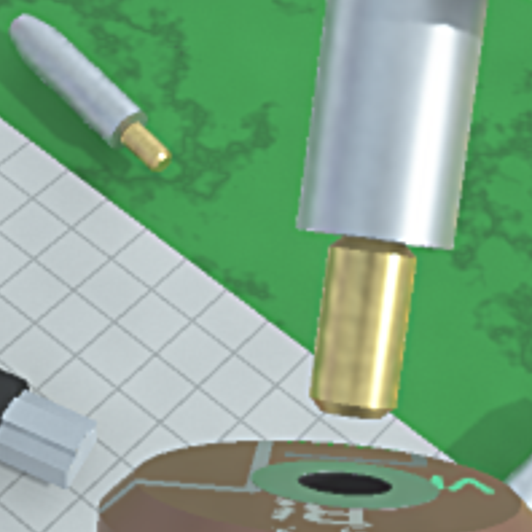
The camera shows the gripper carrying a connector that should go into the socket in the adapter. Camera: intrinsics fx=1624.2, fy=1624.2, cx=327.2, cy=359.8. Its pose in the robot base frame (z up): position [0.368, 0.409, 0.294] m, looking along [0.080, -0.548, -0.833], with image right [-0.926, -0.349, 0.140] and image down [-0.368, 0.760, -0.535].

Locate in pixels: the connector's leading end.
[350, 414]

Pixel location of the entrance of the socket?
[345, 484]

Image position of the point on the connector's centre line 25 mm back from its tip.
[405, 12]

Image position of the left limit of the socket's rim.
[297, 480]

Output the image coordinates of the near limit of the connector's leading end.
[350, 417]

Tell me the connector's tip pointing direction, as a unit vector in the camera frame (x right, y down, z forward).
[-0.13, 0.99, 0.06]

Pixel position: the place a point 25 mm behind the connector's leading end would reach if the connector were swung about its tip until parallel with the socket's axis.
[382, 5]

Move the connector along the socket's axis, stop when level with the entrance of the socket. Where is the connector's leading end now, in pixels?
[344, 484]

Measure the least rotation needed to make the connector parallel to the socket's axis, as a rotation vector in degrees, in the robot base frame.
[-6, 1, 3]

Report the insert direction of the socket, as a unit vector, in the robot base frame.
[-0.28, 0.68, -0.68]

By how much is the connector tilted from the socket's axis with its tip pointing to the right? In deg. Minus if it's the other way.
-3

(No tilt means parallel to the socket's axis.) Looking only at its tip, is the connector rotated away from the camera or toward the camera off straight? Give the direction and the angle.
Toward the camera, 6°

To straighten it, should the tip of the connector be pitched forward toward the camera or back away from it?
The tip should be pitched back away from the camera.

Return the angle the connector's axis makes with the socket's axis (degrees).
7 degrees
